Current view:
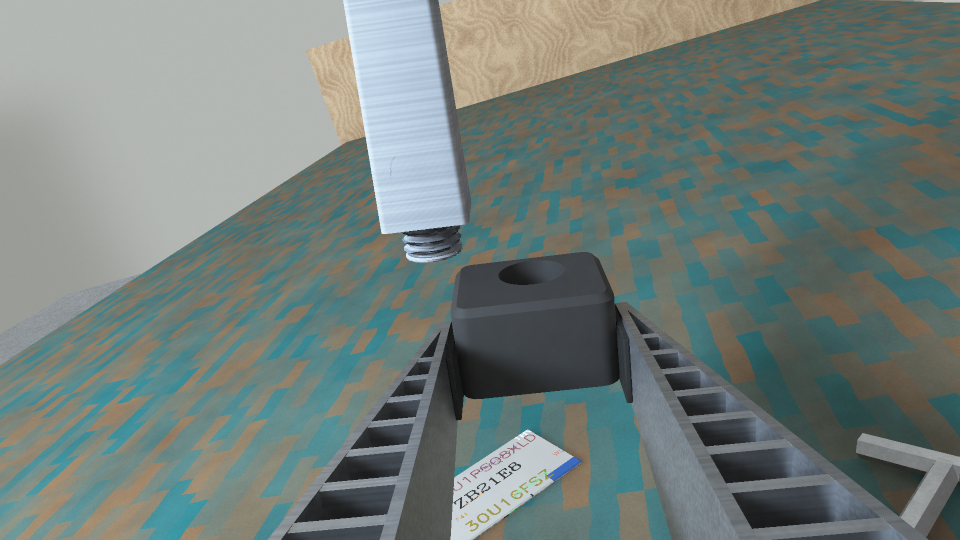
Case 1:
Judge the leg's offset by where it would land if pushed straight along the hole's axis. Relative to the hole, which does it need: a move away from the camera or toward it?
toward

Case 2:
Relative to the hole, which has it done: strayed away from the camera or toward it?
away

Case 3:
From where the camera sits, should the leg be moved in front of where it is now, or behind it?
in front

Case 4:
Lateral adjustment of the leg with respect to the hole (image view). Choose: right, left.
Right

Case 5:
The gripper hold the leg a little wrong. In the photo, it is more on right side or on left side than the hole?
Left side

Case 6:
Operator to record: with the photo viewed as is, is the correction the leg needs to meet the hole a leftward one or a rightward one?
Rightward
